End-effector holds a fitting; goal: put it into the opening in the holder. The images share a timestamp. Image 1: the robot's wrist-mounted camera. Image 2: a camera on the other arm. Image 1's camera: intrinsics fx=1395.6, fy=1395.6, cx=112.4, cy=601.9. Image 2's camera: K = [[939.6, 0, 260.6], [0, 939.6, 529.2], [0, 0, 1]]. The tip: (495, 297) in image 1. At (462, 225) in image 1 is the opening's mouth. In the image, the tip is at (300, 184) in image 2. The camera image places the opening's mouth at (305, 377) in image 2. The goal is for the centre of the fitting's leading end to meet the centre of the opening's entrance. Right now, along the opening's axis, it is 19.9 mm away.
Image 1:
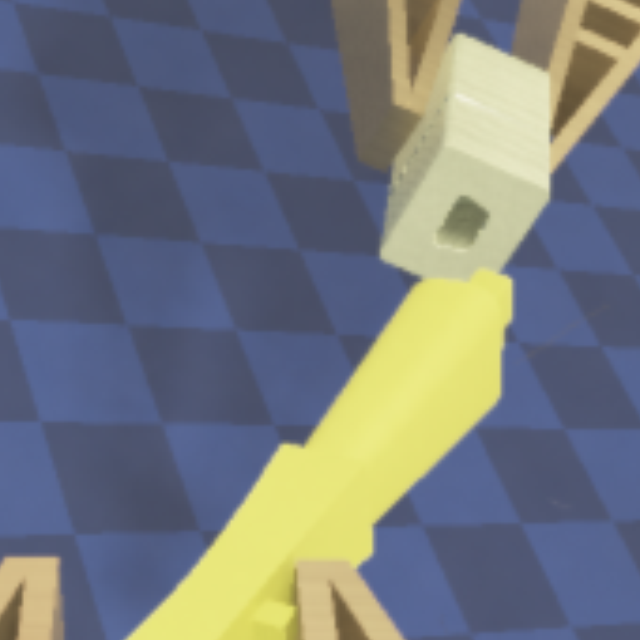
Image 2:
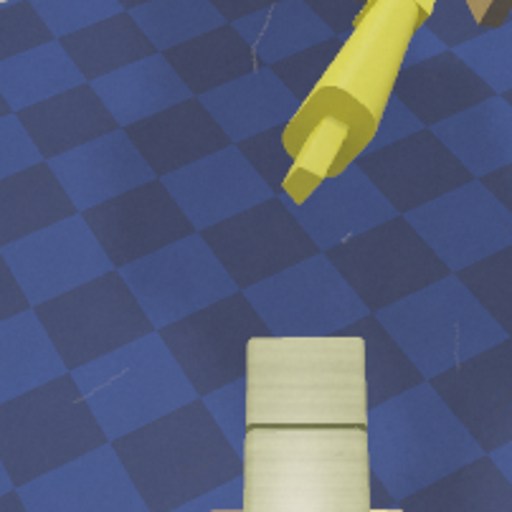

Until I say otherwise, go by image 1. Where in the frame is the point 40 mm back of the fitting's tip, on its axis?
(264, 575)

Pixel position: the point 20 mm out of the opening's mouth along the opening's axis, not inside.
(452, 350)

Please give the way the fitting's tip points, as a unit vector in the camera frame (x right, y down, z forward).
[0.55, -0.59, 0.59]

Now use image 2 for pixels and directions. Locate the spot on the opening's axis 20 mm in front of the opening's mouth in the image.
(304, 225)

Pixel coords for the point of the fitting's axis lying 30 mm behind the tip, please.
(388, 22)

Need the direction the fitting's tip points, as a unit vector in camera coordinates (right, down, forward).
[-0.37, 0.81, -0.45]

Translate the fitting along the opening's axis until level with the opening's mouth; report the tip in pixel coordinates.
(301, 340)

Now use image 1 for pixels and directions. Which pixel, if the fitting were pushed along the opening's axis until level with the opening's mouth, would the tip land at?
(501, 174)

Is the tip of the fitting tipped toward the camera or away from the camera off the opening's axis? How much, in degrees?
Away, 5°

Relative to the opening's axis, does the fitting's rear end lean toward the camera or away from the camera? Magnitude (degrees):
Toward, 5°

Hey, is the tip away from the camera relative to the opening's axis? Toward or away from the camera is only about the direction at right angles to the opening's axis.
No

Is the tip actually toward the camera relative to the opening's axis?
Yes

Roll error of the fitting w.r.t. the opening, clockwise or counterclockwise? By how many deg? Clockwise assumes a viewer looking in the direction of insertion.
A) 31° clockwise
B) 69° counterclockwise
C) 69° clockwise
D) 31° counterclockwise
D

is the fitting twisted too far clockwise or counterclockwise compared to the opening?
counterclockwise

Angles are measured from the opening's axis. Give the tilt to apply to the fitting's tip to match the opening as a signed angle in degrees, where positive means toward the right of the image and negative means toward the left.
-21°

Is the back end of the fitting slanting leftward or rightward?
It slants leftward.
